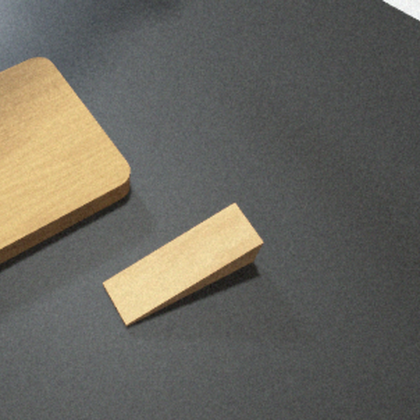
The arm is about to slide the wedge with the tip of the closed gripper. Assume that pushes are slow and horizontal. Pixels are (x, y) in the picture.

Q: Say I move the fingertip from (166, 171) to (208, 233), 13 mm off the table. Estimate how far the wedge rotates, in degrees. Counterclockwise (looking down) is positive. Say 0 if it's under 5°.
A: -18
